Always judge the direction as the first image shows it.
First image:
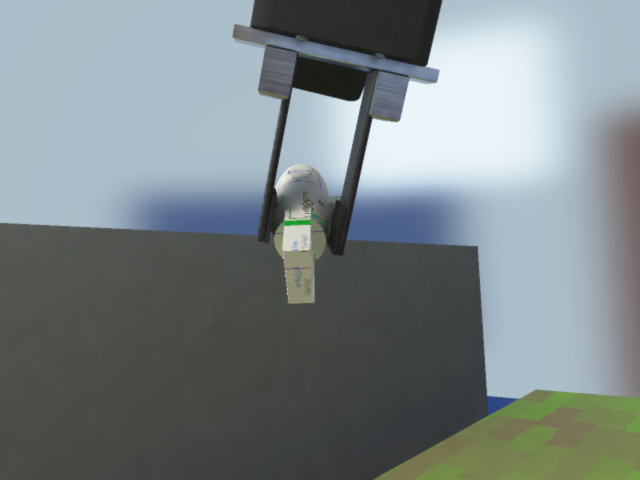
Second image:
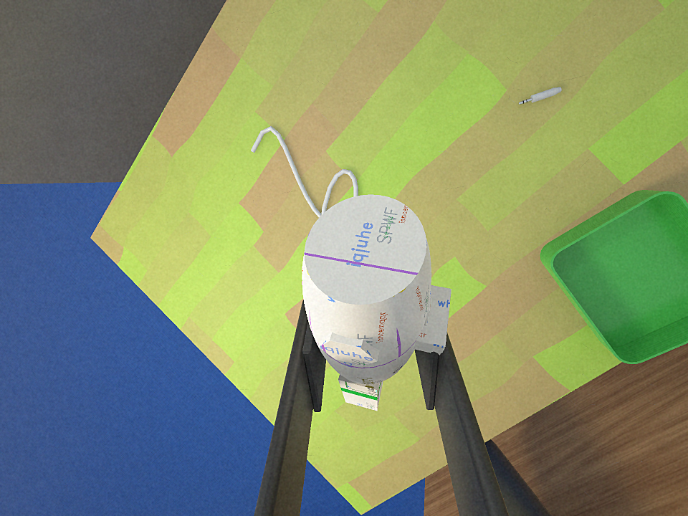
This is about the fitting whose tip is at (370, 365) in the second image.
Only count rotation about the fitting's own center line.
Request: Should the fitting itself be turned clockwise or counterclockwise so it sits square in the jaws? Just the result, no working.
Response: clockwise
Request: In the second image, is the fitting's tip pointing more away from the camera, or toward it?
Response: away
